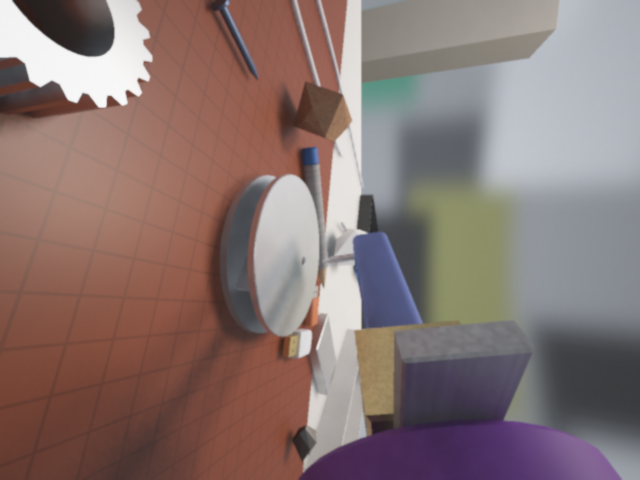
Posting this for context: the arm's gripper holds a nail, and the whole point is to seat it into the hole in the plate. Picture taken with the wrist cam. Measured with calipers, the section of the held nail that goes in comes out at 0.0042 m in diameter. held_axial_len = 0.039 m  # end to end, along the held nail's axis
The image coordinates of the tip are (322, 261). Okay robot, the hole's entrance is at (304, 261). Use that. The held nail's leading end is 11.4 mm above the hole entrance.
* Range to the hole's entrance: 16.1 cm
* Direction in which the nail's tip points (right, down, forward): [-0.99, 0.15, 0.03]
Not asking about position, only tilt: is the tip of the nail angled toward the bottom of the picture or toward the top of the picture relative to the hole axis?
Down
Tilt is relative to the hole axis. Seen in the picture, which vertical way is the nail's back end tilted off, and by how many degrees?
Up, 12°
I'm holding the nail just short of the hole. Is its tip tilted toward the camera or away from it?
Toward the camera.
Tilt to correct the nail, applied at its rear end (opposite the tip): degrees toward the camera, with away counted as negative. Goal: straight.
14°
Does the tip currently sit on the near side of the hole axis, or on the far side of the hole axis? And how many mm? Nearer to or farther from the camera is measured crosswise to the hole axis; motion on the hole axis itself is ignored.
0.3 mm to the near side
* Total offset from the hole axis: 0.4 mm
